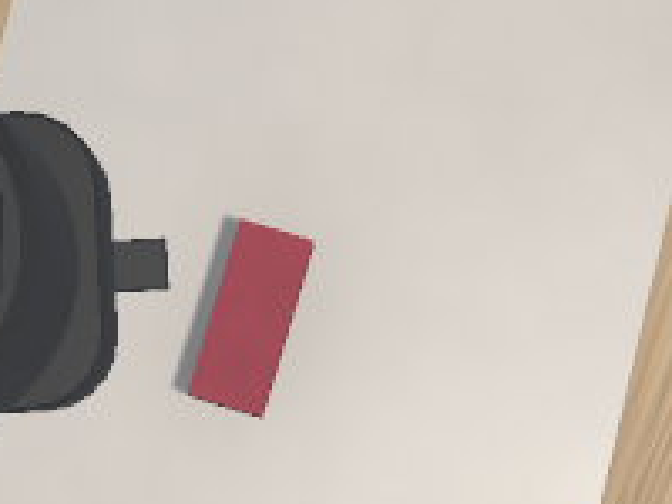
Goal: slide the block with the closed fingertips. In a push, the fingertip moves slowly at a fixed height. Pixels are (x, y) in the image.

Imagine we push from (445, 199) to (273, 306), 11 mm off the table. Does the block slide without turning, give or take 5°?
No
